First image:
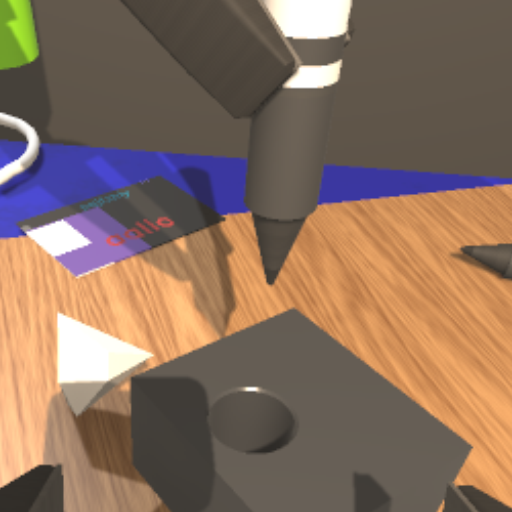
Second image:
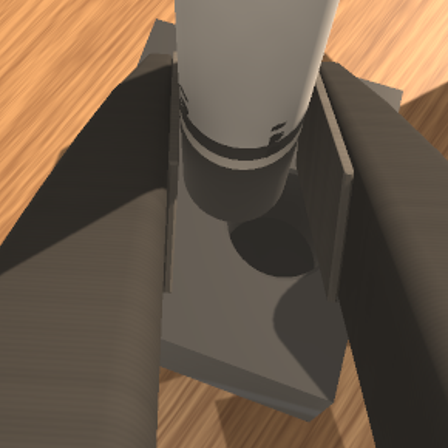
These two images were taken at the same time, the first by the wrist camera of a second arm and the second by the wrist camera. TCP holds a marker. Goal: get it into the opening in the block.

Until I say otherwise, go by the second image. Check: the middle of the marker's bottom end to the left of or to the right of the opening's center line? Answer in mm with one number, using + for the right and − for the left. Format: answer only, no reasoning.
-10.4

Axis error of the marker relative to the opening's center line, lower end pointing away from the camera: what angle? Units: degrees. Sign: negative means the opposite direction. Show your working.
If it were straight, the marker would be seen about 18° from end-on
It's seen about 16° from end-on
Its tail end leans 18 - 16 = 2° nearer to the camera, so its lower end points further from the camera
Answer: +2

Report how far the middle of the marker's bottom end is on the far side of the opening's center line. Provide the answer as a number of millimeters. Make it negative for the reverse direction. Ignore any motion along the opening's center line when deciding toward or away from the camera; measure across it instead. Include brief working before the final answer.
The second image: lower end at (230,207), opening at (281,221)
The first image: lower end at (270,283), opening at (251,418)
Let g be the gap along the axis, d the offset away from the second image's camera, and s the offset to the right in the second image
s ≈ -10.4 mm
In the second image it looks -0.8 mm out along the axis: 0.31 g + 0.95 d + 0.08 s = -0.8
In the first image it looks 33.6 mm out along the axis: 0.7 g - 0.48 d - 0.53 s = 33.6
Solving: g = 32.8 mm, d = -10.7 mm
Answer: -10.7

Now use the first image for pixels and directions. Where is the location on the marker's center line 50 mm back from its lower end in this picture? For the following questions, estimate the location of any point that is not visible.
(298,58)

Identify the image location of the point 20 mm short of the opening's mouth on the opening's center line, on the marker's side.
(261,362)

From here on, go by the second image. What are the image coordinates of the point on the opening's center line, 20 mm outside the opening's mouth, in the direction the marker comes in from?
(291,191)

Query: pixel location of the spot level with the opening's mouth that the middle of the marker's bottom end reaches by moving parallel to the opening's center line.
(222,255)

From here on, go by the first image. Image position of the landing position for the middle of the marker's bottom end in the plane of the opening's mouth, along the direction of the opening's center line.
(254,381)
